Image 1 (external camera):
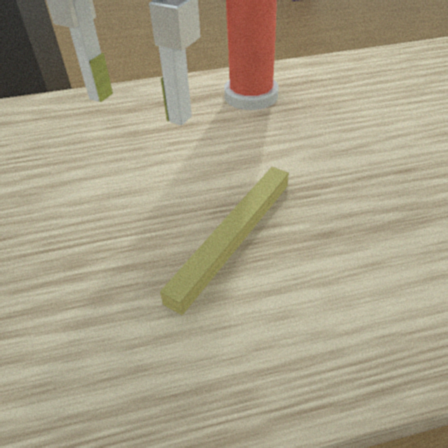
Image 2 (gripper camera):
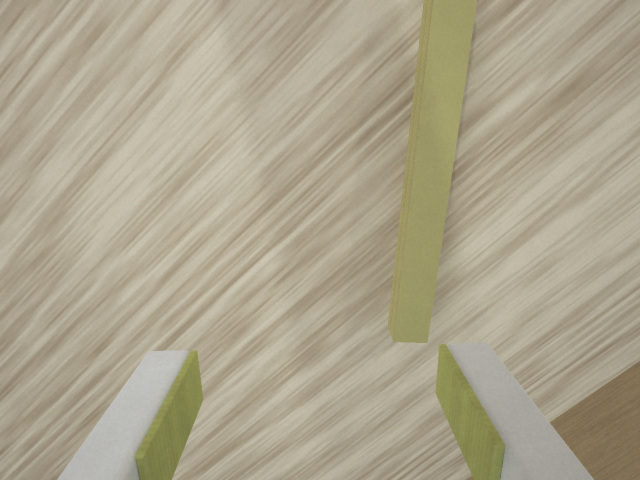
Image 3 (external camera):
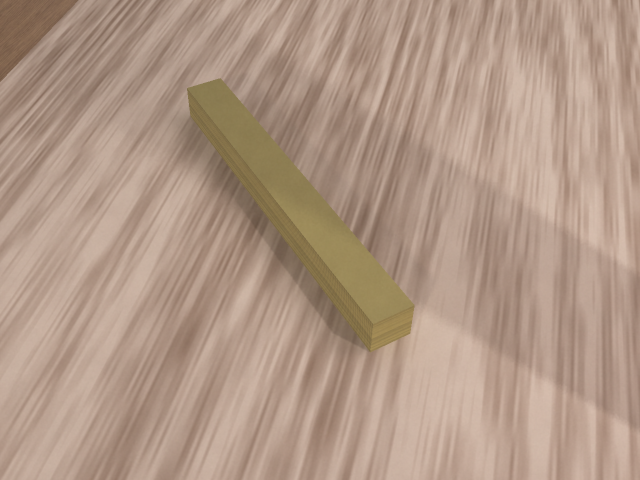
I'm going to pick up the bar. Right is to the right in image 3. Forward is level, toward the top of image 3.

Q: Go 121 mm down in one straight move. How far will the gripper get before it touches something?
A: All the way
